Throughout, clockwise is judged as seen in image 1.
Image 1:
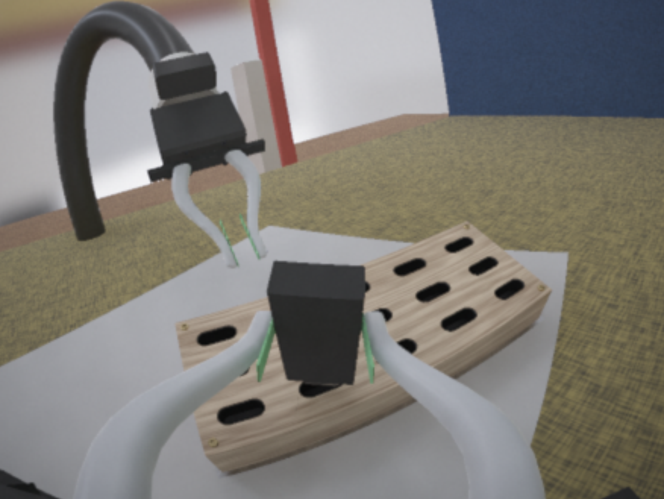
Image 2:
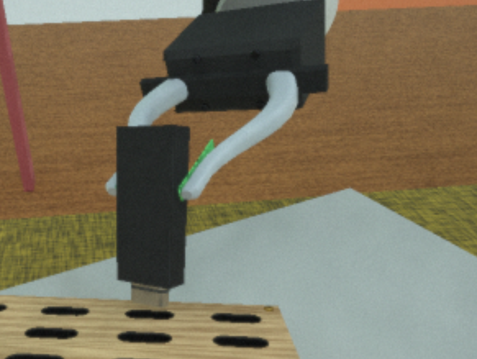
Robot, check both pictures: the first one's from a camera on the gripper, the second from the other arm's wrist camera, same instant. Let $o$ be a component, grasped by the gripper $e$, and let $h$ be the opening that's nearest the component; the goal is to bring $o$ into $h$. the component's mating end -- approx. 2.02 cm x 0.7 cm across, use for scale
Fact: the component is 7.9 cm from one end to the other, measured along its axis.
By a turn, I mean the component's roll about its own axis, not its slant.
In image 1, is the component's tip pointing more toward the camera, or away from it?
away
